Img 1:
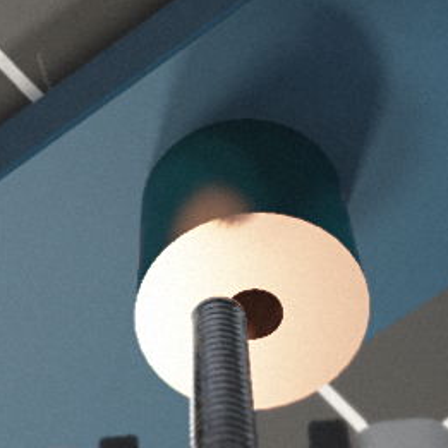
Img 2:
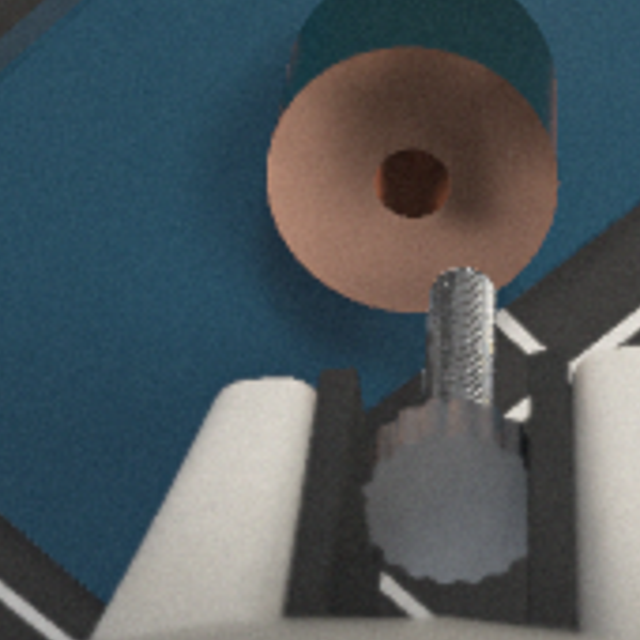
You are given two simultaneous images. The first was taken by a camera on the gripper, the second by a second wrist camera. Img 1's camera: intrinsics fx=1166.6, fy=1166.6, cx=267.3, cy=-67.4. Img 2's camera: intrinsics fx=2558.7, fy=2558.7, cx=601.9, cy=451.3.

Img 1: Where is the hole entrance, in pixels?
[253, 314]
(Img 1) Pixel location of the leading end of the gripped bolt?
[217, 319]
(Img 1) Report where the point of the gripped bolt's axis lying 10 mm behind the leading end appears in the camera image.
[223, 418]
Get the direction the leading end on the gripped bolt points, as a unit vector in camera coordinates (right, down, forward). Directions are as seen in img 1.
[-0.07, -0.28, 0.96]
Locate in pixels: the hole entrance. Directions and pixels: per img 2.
[412, 183]
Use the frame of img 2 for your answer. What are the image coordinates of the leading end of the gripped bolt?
[462, 293]
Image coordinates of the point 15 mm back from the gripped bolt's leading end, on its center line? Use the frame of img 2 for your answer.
[456, 431]
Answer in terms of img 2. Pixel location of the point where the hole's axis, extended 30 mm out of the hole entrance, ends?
[386, 435]
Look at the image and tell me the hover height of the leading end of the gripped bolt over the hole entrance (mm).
6.2
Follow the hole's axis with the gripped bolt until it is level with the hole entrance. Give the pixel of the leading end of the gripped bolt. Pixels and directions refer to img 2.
[465, 247]
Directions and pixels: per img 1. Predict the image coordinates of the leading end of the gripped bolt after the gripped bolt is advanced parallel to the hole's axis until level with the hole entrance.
[214, 265]
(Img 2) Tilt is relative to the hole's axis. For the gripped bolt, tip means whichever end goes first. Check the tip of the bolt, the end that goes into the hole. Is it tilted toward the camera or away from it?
Toward the camera
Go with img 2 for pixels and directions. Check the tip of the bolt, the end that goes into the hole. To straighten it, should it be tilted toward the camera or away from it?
Away from it
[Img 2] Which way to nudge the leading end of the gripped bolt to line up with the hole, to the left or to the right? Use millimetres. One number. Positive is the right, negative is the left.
-3.5
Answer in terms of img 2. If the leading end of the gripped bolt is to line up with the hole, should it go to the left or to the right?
left
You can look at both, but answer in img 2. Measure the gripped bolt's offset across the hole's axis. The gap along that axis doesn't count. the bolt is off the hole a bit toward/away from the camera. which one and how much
away, 3.9 mm
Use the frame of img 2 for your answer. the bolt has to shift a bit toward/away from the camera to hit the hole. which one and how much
toward, 3.9 mm
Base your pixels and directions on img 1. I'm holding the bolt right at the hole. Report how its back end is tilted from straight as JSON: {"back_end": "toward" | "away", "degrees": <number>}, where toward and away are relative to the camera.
{"back_end": "toward", "degrees": 2.6}
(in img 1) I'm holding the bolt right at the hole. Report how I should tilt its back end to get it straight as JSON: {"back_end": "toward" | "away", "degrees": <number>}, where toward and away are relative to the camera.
{"back_end": "away", "degrees": 2.6}
